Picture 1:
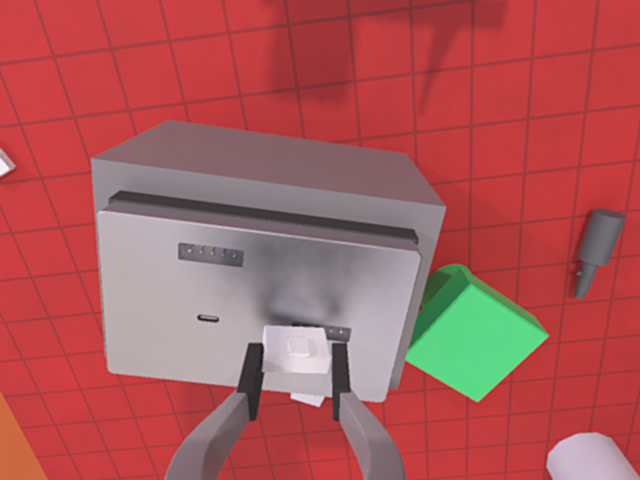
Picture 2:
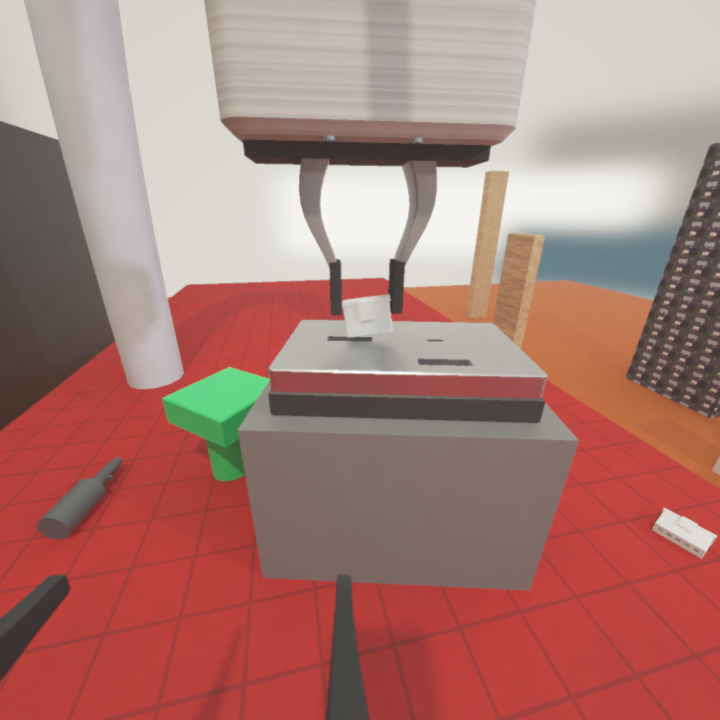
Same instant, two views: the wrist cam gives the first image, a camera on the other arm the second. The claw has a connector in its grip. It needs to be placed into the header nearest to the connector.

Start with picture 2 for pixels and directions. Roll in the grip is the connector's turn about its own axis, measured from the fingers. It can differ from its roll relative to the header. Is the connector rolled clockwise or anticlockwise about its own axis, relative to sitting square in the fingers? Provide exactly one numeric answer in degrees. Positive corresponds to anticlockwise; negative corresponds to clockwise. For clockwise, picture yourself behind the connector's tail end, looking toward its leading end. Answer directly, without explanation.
-9
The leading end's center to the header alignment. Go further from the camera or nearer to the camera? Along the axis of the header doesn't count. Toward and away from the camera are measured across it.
further
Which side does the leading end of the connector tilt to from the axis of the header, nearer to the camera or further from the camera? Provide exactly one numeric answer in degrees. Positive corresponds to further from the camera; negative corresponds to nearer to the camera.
-1
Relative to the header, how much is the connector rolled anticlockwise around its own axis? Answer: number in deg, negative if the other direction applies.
-1
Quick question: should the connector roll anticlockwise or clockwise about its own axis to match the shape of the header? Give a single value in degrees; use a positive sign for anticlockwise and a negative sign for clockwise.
1
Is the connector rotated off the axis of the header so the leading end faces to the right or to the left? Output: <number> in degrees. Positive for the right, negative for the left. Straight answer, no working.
9
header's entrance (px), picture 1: (321, 332)
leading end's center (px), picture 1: (293, 333)
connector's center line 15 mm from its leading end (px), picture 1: (297, 357)
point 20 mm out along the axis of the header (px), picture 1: (320, 363)
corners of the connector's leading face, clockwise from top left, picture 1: (264, 325), (324, 327), (321, 341), (262, 338)
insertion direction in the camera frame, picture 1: [0.00, -0.41, 0.91]
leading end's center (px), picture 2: (370, 333)
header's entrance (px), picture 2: (349, 338)
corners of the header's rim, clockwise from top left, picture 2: (328, 336), (372, 337), (372, 341), (326, 340)
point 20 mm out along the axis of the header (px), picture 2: (349, 302)
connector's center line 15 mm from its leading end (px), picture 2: (366, 306)
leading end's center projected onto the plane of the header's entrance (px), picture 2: (370, 339)
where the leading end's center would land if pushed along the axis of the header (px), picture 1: (294, 328)
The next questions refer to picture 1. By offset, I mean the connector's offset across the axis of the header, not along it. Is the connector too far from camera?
No
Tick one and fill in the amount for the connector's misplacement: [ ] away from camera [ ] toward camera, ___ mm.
Toward camera, 1.2 mm
